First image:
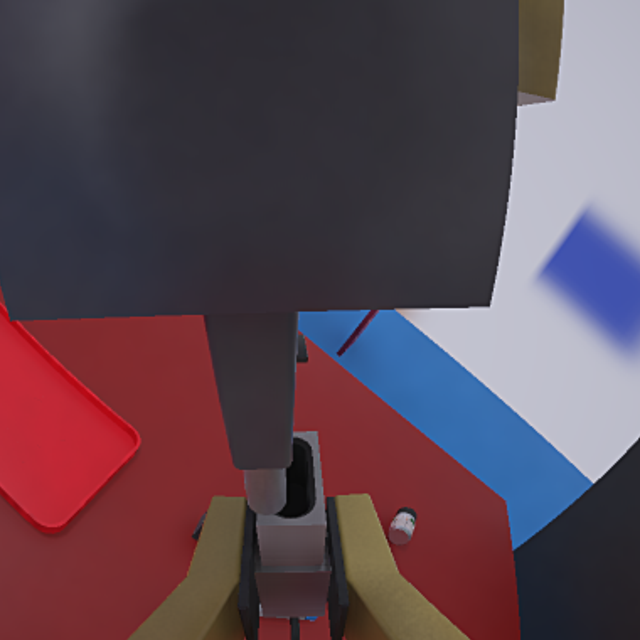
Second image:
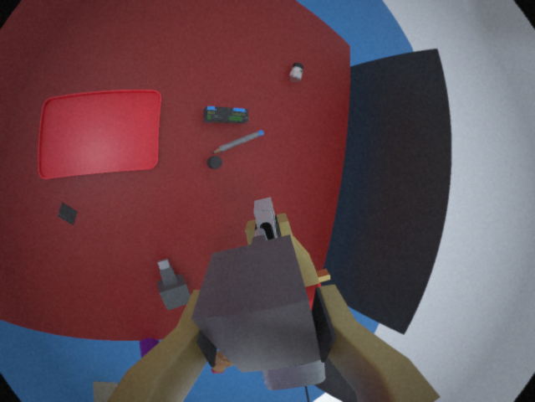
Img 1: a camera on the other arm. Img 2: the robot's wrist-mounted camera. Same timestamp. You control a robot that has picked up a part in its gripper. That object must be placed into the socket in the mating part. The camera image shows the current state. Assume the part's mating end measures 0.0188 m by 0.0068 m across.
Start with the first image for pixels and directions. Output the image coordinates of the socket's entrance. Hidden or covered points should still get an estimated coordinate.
(290, 473)
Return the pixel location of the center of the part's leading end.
(266, 476)
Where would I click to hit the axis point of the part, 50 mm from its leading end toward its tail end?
(251, 189)
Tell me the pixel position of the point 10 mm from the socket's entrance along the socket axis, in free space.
(289, 436)
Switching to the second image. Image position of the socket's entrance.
(267, 235)
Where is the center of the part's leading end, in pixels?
(262, 238)
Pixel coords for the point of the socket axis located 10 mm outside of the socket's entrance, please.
(268, 242)
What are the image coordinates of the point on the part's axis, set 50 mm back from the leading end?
(264, 288)
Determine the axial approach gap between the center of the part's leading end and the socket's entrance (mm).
1.0 mm
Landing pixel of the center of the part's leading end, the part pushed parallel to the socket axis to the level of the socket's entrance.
(262, 238)
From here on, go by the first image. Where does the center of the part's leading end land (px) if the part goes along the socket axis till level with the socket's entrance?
(266, 479)
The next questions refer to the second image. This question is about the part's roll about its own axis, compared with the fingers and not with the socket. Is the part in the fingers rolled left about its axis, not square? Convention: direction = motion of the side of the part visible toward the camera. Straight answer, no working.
yes
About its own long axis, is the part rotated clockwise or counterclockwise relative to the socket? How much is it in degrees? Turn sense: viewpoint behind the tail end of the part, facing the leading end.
counterclockwise, 2°
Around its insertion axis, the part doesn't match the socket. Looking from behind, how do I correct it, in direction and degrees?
Clockwise by 2°
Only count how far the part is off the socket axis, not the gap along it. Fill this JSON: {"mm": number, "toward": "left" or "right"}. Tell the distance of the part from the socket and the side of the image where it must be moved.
{"mm": 4.1, "toward": "right"}
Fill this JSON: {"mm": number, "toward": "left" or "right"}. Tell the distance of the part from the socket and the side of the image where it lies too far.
{"mm": 4.1, "toward": "left"}
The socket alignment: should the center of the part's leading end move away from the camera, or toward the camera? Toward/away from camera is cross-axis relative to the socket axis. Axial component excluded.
toward
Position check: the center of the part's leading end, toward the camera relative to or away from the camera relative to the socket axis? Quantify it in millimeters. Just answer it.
away, 2.2 mm
